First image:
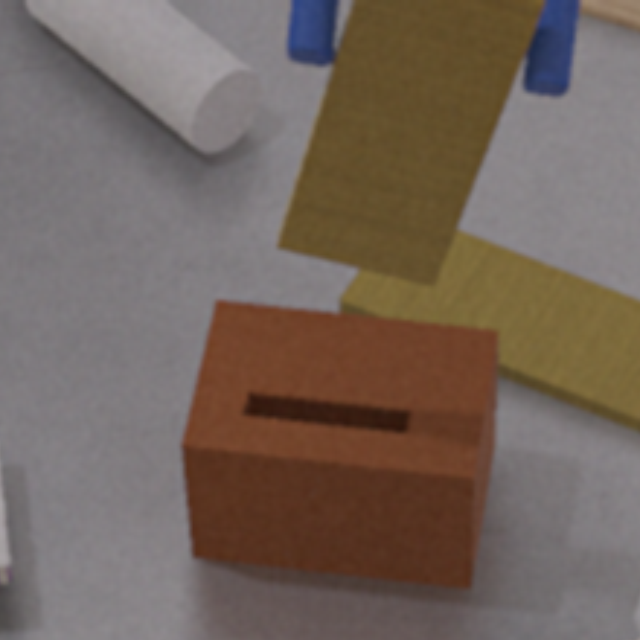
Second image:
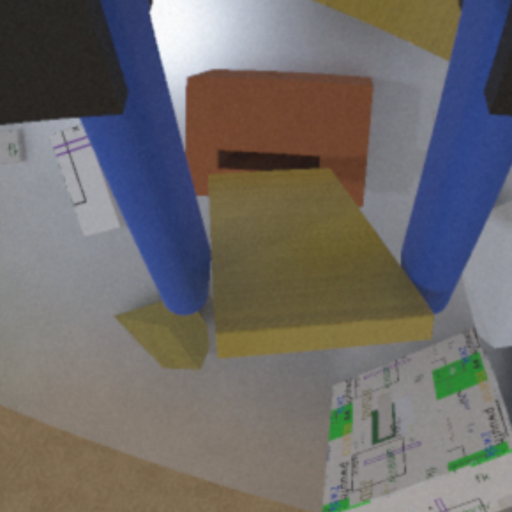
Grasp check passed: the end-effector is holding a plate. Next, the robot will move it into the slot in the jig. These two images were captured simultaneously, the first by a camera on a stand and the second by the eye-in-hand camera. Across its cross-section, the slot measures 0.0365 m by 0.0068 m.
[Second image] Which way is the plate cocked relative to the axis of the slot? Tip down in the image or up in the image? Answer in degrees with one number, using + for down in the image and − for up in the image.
-2

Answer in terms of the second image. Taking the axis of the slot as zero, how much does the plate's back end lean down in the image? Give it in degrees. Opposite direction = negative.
2

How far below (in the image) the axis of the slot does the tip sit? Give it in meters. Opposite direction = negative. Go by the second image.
-0.0051

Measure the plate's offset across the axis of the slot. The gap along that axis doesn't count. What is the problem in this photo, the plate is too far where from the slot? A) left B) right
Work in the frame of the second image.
B

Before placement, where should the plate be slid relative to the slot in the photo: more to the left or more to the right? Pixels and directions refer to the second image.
It should be slid more to the left.

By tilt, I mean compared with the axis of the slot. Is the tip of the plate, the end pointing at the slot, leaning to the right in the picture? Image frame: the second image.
No
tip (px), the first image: x=356, y=260
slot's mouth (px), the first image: x=326, y=412
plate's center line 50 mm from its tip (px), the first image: x=413, y=98
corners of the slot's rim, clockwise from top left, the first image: x=247, y=391, x=410, y=409, x=405, y=432, x=242, y=414
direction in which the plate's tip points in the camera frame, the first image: [-0.25, 0.47, 0.85]
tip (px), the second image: x=269, y=178
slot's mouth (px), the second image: x=267, y=162
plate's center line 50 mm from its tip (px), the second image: x=295, y=248
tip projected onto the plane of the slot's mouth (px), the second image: x=287, y=148
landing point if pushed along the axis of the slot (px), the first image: x=359, y=396

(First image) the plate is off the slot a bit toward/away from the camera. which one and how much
away, 4.2 mm

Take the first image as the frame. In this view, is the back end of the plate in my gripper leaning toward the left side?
No

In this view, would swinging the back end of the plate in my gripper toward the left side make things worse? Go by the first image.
No
